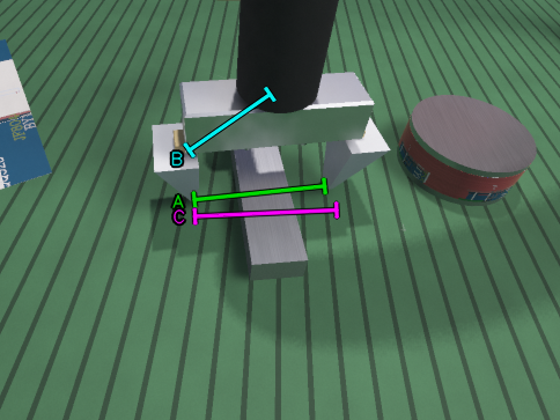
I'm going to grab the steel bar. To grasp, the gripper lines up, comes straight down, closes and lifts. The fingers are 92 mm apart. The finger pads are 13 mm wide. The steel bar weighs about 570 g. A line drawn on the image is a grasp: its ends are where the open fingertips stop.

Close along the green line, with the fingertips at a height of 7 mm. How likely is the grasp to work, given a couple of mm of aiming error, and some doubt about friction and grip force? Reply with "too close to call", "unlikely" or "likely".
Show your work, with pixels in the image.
Open fingertips: [194, 199] and [324, 186]
Way in: clear.
The fingers overlap it by 12 mm from their tips.
Width at the pads: 33 mm
Once gripped, the pads press on it head-on.
Weight: about 570 g
Center of mass: [261, 190], 1 mm horizontally from the middle of where it's gripped
The pads can hold that.
Answer: likely
